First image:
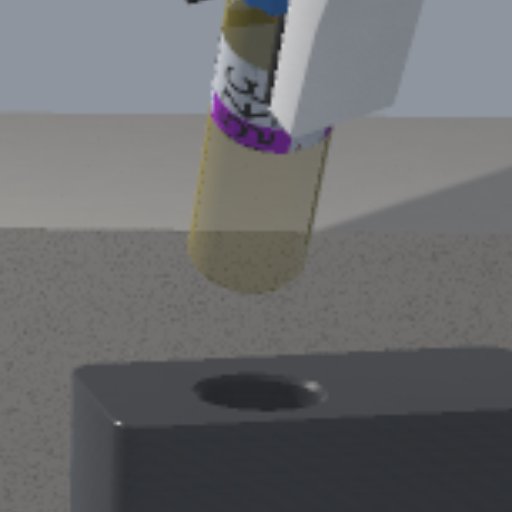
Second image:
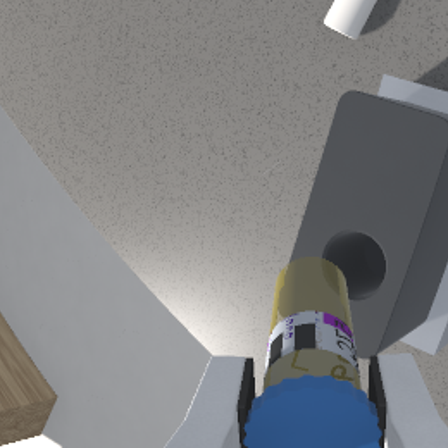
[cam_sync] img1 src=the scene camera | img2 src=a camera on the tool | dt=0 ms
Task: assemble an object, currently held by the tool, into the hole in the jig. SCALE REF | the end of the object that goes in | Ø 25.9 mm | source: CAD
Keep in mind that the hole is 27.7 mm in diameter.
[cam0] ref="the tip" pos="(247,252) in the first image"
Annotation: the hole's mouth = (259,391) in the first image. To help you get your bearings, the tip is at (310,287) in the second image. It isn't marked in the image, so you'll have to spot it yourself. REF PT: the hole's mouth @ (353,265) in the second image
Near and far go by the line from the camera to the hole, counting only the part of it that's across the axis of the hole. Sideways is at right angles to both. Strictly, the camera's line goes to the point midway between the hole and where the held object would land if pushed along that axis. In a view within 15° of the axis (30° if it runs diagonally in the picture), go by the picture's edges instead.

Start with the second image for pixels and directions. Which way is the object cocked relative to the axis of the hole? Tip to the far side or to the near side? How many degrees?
Far side, 24°
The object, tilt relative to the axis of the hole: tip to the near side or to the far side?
Far side
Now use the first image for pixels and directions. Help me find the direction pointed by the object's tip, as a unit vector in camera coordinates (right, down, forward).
[-0.02, 0.64, 0.77]
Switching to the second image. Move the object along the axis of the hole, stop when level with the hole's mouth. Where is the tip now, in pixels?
(350,273)
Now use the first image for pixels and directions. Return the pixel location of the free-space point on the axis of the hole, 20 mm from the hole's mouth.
(262,304)
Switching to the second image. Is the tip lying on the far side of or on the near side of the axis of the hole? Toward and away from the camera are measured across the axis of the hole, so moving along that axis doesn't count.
Far side
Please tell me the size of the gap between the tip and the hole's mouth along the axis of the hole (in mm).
31.9 mm
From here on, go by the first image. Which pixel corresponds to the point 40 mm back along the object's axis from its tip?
(270,120)
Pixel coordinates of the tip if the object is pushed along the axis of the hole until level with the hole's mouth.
(242,392)
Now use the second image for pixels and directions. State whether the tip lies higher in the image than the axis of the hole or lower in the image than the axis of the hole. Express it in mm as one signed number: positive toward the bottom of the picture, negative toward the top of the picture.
2.9
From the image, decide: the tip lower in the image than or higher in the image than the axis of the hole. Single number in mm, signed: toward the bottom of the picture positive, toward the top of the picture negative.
2.9
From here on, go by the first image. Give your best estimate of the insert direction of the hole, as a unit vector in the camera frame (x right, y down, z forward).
[0.00, 0.96, 0.28]
